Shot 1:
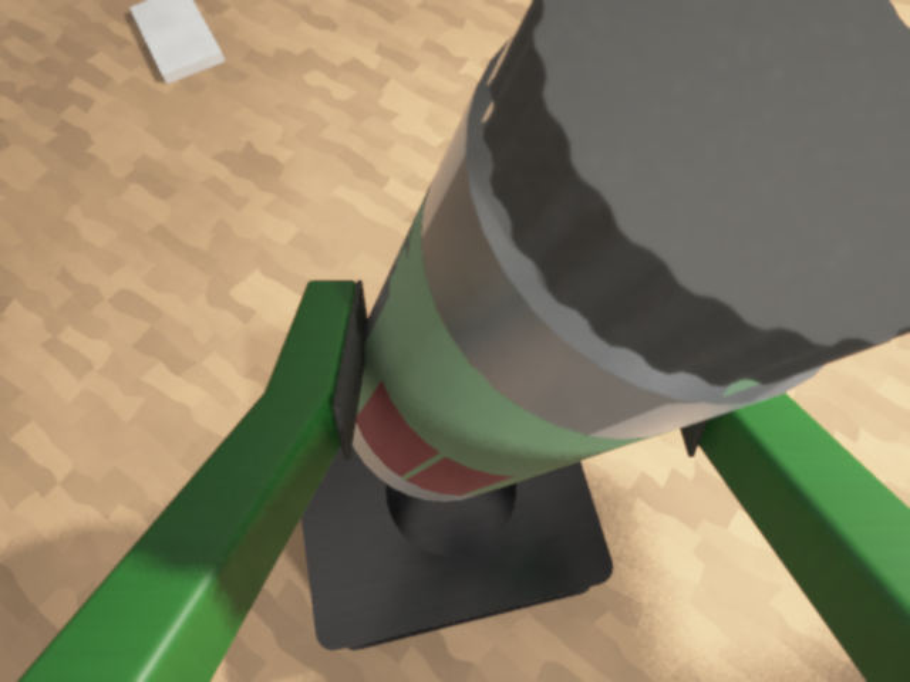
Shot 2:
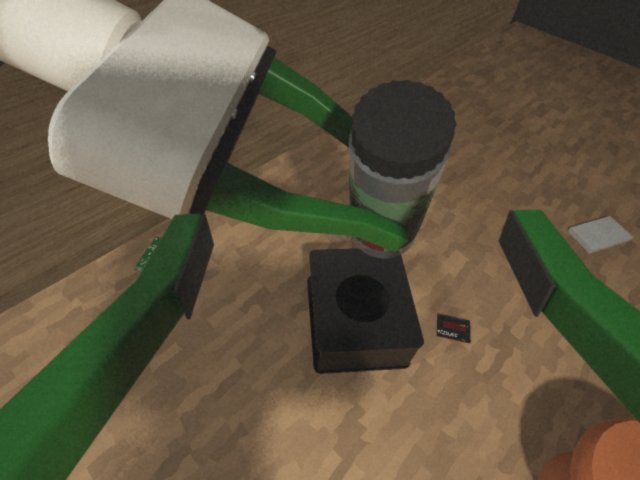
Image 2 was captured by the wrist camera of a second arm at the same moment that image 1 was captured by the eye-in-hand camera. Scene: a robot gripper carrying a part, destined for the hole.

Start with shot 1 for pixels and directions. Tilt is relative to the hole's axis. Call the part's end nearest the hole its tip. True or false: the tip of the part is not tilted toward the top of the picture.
False
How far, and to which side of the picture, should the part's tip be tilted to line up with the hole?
18° to the right
